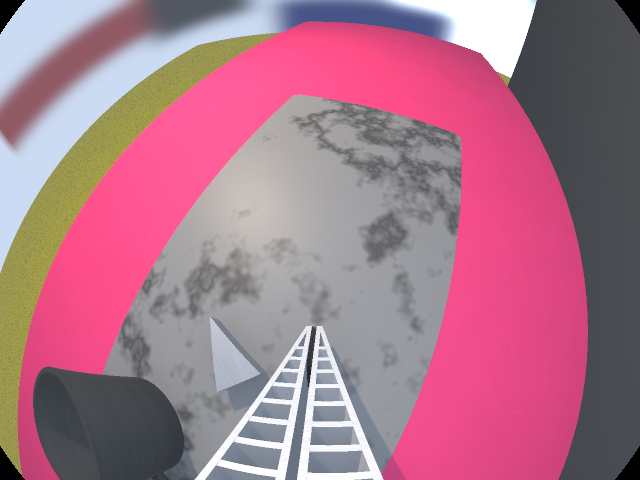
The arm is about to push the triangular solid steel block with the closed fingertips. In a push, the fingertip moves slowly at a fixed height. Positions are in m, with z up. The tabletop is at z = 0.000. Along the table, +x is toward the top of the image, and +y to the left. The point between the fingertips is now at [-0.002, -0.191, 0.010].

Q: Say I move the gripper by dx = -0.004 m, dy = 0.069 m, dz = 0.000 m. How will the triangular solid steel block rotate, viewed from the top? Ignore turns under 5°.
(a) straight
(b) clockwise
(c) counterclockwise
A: c

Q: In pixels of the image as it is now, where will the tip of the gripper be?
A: [216, 336]

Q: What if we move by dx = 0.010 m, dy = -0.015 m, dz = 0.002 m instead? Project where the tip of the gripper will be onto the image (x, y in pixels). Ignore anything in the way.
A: [337, 320]

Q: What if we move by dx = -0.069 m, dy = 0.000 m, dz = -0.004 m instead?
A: [314, 435]

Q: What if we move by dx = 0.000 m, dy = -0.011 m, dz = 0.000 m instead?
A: [331, 336]

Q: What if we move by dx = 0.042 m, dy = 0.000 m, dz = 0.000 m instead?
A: [315, 277]

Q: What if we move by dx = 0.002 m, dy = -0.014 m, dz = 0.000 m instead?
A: [336, 332]
